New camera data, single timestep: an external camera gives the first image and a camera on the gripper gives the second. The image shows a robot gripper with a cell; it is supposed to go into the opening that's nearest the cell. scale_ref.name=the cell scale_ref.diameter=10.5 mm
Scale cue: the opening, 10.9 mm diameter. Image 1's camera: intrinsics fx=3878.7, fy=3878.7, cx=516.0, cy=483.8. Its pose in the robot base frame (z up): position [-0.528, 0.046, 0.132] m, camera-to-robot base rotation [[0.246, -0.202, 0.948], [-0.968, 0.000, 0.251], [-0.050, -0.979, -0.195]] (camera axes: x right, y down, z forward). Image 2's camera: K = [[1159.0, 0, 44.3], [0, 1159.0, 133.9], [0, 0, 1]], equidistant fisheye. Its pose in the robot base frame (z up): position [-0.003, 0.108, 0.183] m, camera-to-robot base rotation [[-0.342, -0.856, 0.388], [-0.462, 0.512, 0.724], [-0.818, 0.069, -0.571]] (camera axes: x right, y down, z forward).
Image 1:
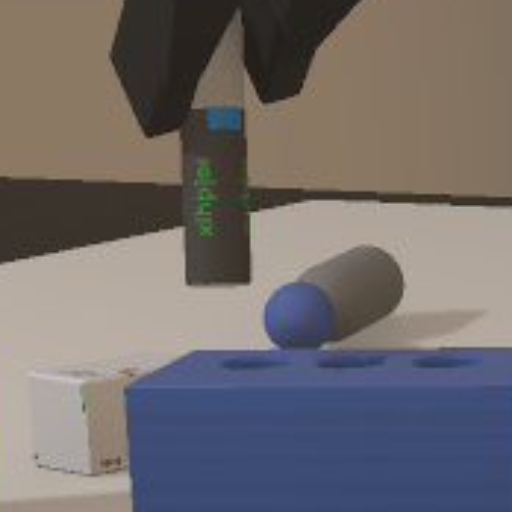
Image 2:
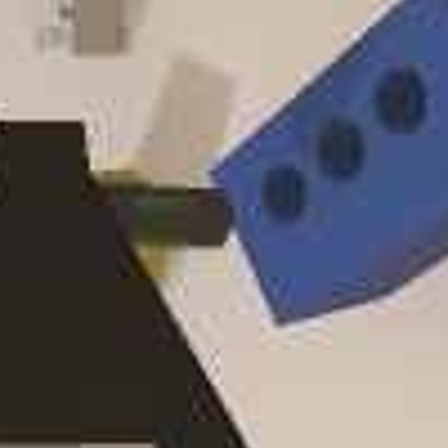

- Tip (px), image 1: (219, 285)
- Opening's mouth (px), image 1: (257, 362)
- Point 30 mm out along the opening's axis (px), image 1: (245, 175)
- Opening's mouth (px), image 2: (282, 193)
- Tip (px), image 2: (216, 219)
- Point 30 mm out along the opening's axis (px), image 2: (155, 212)
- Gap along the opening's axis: 13 mm
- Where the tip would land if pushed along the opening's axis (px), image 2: (267, 211)
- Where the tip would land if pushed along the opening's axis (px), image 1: (224, 363)
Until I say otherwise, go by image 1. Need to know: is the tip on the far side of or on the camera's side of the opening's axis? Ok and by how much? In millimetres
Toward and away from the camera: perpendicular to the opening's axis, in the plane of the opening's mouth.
1 mm to the far side
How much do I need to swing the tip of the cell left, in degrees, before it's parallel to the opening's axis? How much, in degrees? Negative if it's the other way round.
-1
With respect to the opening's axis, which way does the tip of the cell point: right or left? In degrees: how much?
1° left
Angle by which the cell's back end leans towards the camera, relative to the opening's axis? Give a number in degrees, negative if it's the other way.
-11
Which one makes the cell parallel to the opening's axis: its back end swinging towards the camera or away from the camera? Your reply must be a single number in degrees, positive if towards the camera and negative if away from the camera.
11
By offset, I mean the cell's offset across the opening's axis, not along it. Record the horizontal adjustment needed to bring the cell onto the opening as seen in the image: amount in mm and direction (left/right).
5 mm right
